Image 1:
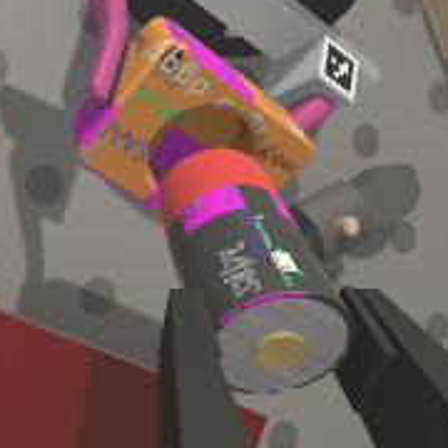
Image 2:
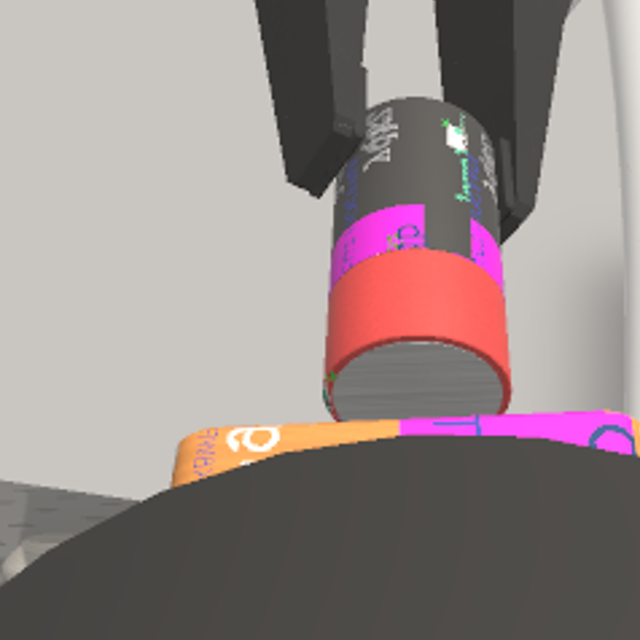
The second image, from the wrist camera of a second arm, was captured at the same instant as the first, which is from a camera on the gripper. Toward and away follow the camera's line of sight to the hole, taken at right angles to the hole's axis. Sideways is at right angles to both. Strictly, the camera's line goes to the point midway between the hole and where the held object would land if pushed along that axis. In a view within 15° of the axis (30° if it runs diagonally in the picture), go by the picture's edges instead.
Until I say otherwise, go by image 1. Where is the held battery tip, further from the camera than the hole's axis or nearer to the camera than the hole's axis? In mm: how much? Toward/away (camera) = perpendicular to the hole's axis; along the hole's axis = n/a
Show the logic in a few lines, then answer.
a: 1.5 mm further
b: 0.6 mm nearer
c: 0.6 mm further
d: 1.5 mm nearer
Image 1: tip at [210, 195], hole at [203, 159]
Image 2: tip at [417, 397], hole at [400, 506]
Let g be the gap along the axis, d the offset away from image 1's camera, and s the offset to the right in image 1
s ≈ -2.2 mm
In image 1 it looks 8.5 mm out along the axis: 0.54 g + 0.84 d + 0.01 s = 8.5
In image 2 it looks 14.8 mm out along the axis: 0.85 g - 0.26 d + 0.46 s = 14.8
Solving: g = 18.1 mm, d = -1.5 mm
So: d
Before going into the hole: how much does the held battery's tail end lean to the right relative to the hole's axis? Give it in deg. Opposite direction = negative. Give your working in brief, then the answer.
Tip at [210, 195]
50 mm back along its center line: [277, 348]
If it were straight, that would be at [279, 347]
The difference has a component of 2.0 px to the left
At about 5.99 px/mm, that's 2.0 / 5.99 = 0.3 mm
Its tail end leans asin(0.3 / 50) = 0° that way
So: 0
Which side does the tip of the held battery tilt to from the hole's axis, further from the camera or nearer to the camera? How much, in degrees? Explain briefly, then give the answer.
Tip at [210, 195]
50 mm back along its center line: [277, 348]
If it were straight, that would be at [279, 347]
The difference has a component of 0.3 px further from the camera
At about 3.81 px/mm, that's 0.3 / 3.81 = 0.1 mm
Its tail end leans asin(0.1 / 50) = 0° that way
So: 0°
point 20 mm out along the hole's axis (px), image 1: [223, 200]
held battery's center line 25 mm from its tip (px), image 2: [416, 267]
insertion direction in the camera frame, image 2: [0.05, 0.79, -0.62]
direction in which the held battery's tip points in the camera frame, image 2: [0.05, 0.78, -0.62]
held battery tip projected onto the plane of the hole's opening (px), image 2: [419, 510]
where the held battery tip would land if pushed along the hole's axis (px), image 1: [194, 159]
